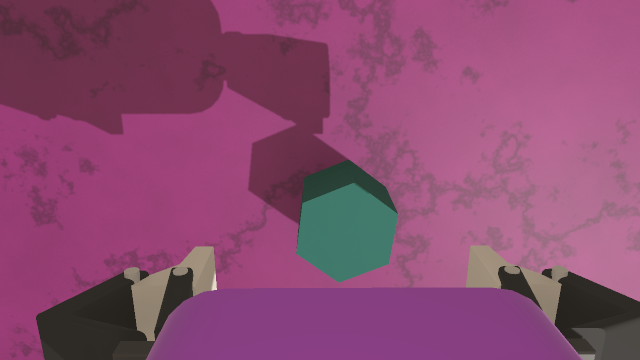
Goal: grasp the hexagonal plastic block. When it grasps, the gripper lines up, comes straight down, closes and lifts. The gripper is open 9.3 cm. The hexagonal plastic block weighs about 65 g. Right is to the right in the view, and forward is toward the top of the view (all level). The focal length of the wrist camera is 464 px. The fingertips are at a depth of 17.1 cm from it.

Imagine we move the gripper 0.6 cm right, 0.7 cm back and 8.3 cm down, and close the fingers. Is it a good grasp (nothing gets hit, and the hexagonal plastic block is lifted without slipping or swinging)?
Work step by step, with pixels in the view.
Open fingertips: [259, 207] and [430, 206]
Their height above the table: 0.7 cm
Way in: clear.
The fingers overlap it by 3.4 cm from their tips.
Width at the pads: 4.9 cm
Once gripped, the pads press on it about 5° from head-on.
Weight: about 65 g
Center of mass: [344, 218], 0.1 cm horizontally from the middle of where it's gripped
The pads can hold that.
Answer: Yes
